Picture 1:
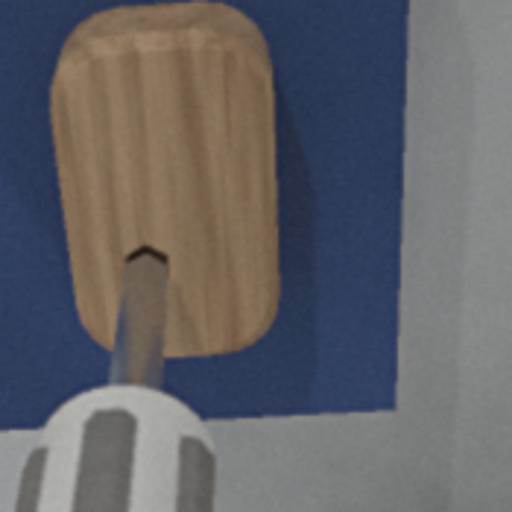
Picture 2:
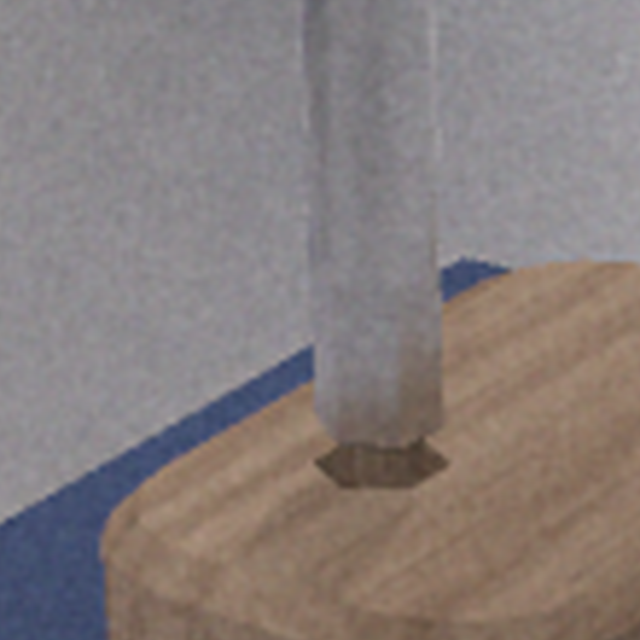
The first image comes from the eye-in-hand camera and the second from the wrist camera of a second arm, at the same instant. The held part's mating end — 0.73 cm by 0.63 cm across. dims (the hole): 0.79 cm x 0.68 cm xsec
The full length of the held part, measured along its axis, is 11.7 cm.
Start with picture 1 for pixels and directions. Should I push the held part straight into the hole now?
No. Turn the held part 5.8 deg anticlockwise, as seen from its tail end. Then guide it straight in.
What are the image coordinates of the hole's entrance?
(146, 267)
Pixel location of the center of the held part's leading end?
(146, 274)
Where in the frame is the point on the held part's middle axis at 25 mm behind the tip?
(137, 357)
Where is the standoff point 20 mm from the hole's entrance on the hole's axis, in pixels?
(140, 331)
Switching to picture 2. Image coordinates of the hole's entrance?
(382, 463)
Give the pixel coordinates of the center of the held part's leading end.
(379, 429)
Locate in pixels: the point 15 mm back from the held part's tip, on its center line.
(372, 181)
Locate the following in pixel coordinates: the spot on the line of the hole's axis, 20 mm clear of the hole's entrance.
(371, 132)
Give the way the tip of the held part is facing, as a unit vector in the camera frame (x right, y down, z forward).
[0.06, 0.94, 0.34]
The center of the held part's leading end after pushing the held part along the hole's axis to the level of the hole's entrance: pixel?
(381, 463)
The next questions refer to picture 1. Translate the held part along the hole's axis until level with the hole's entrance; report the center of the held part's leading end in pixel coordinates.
(146, 268)
